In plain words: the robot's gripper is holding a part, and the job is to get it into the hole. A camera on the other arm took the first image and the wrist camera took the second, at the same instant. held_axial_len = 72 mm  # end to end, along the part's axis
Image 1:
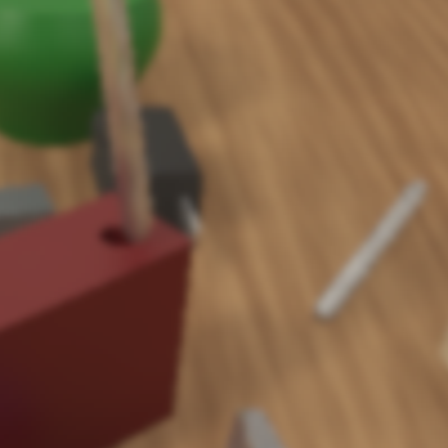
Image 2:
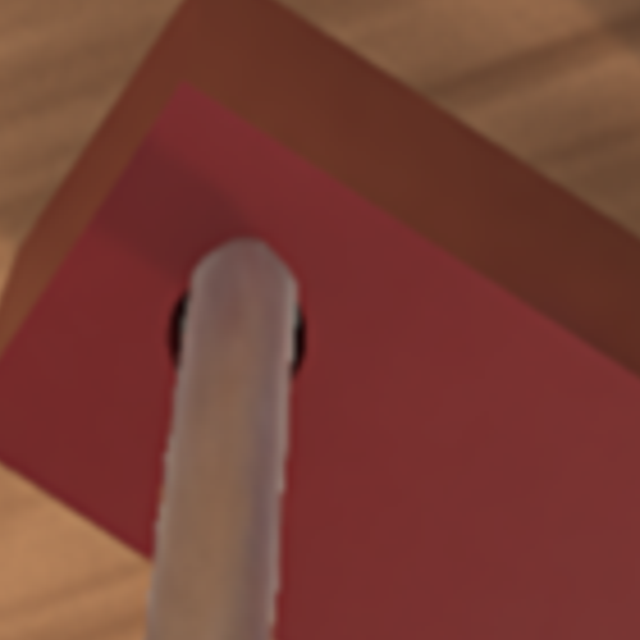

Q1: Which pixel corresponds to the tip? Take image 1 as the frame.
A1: [138, 238]

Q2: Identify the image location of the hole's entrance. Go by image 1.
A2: [118, 235]

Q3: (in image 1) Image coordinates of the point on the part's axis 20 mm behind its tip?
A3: [127, 144]

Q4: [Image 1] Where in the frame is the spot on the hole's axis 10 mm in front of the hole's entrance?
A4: [122, 191]

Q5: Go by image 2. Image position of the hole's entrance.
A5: [237, 337]

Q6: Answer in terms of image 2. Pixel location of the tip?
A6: [245, 267]

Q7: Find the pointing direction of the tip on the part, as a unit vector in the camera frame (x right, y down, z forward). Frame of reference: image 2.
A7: [0.08, -0.27, 0.96]

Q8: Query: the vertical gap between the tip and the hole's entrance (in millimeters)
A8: 0.5

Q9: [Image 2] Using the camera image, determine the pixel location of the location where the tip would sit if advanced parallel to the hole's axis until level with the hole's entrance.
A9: [245, 265]

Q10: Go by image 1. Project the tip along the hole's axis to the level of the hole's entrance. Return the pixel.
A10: [138, 240]

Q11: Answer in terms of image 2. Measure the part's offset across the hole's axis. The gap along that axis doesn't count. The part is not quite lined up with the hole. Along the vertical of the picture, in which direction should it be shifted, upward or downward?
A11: Downward

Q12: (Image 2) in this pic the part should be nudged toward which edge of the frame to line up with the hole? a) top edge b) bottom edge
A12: b

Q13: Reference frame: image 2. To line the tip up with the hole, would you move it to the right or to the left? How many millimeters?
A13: 0.5 mm left

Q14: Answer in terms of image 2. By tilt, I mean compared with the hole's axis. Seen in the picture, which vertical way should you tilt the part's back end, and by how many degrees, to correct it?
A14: Up, 10°

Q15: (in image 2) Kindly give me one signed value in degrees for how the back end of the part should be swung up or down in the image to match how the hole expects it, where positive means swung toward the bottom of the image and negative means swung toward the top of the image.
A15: -10°

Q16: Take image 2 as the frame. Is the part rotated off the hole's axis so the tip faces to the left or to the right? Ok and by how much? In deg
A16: 1 degree right

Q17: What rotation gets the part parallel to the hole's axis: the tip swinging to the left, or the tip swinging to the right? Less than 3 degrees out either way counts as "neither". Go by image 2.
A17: neither

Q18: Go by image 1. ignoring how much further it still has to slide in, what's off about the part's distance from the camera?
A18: it's too close

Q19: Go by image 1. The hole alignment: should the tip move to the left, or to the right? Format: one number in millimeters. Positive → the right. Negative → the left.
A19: -3.8

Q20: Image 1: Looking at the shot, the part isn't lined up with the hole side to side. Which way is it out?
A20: Right
